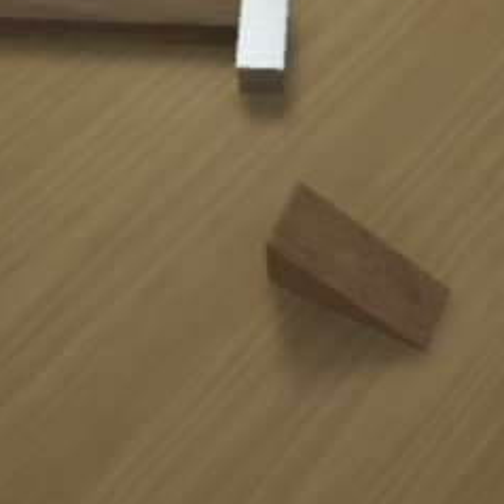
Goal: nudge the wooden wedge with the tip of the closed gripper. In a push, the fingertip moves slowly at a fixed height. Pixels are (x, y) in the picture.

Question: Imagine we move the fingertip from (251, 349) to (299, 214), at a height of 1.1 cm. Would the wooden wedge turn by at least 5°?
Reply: Yes
